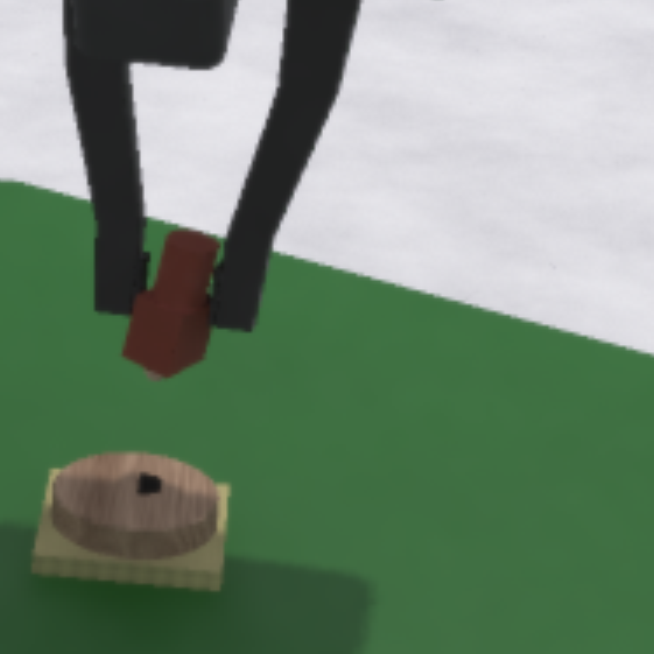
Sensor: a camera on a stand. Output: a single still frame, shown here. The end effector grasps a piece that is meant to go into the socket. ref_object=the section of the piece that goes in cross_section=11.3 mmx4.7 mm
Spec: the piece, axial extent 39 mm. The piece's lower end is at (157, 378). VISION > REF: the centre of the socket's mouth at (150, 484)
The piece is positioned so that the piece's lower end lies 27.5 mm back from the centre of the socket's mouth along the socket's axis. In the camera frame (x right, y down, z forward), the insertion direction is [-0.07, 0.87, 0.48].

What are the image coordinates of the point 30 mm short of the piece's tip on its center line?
(184, 272)

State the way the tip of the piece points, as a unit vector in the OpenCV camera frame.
[-0.23, 0.85, 0.48]

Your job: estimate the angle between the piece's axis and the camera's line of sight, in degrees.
65 deg

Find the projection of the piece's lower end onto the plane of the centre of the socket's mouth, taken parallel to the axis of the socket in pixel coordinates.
(150, 473)

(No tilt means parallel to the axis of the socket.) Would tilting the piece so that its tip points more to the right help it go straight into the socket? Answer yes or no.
yes

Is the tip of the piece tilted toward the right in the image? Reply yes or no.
no

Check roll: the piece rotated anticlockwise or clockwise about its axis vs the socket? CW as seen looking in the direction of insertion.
Clockwise

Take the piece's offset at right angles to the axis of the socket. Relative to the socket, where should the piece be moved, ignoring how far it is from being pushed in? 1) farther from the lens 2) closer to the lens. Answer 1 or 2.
2
